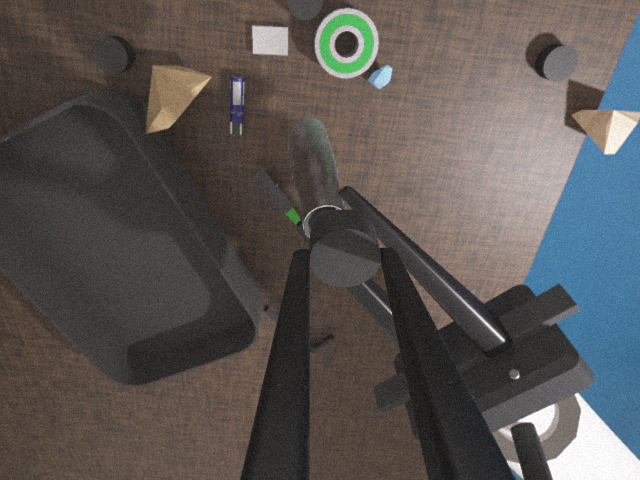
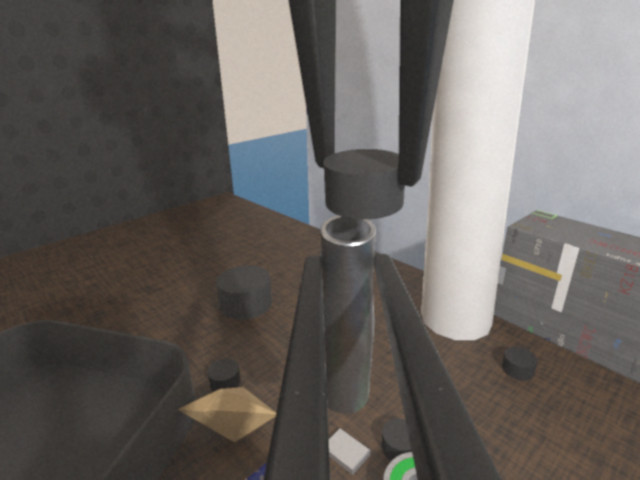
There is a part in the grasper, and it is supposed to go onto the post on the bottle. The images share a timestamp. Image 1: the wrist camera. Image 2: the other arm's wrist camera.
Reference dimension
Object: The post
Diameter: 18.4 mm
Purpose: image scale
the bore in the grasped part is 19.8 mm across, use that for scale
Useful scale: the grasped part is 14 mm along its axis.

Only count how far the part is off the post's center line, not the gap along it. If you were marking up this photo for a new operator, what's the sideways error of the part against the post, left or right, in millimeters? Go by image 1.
Right, 5 mm
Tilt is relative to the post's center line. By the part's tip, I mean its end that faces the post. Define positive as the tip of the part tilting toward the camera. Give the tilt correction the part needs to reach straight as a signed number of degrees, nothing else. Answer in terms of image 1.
5
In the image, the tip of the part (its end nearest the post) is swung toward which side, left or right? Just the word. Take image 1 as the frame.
right
